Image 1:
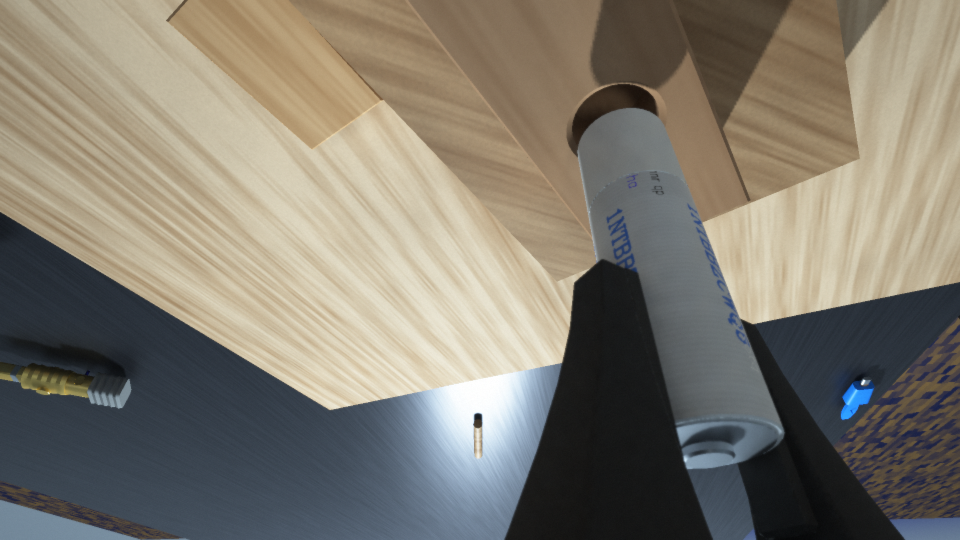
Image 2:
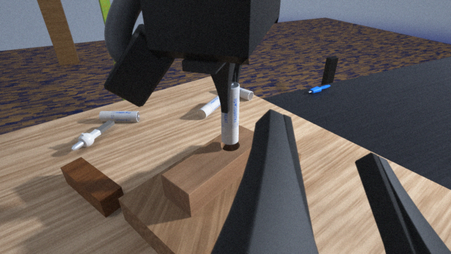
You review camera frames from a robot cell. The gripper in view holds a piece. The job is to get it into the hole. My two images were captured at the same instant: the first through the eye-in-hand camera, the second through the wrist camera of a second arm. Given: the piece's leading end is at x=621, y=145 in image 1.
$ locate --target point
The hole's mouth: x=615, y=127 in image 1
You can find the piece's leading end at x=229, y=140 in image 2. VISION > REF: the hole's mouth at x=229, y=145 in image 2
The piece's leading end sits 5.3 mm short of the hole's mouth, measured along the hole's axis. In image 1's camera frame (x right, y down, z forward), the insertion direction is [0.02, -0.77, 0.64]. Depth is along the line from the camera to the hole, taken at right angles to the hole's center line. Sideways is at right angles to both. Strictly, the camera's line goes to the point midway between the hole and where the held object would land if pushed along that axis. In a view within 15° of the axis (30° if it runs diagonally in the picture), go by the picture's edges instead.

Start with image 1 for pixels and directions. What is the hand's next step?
It's lined up and straight, so guide it straight in.
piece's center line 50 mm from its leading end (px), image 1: x=705, y=447
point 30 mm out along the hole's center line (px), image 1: x=651, y=256
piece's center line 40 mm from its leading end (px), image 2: x=230, y=97
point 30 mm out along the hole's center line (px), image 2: x=229, y=114
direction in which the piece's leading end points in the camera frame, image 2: [0.01, 0.85, 0.53]
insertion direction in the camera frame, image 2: [0.01, 0.85, 0.53]
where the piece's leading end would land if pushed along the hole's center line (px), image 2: x=229, y=145
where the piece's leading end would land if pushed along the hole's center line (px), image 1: x=615, y=127
